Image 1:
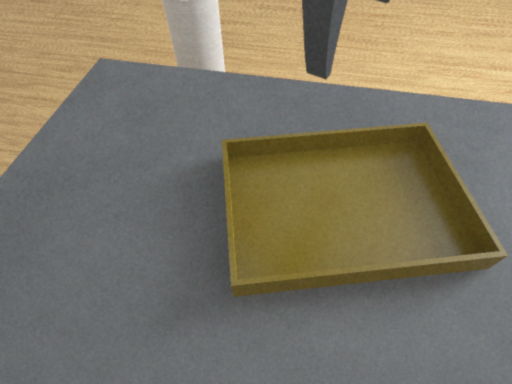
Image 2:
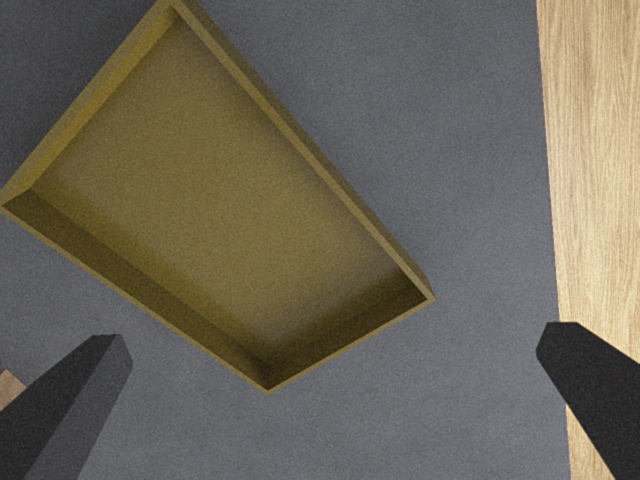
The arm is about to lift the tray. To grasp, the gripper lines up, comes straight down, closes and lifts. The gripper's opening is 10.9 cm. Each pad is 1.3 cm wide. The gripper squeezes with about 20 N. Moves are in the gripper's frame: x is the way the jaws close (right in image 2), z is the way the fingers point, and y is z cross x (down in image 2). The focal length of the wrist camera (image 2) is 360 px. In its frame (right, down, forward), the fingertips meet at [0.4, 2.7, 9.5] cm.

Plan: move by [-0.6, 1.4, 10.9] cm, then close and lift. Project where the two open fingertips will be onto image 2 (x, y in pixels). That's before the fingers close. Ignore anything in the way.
[213, 210] and [413, 204]

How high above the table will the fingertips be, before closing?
1.5 cm

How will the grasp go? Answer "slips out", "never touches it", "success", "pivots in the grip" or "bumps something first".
success

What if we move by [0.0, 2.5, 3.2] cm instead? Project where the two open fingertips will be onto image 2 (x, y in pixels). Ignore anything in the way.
[185, 327] and [474, 319]

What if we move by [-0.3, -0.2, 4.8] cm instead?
[173, 245] and [463, 236]

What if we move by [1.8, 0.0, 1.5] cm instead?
[211, 306] and [574, 296]

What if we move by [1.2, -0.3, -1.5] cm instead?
[149, 391] and [636, 377]
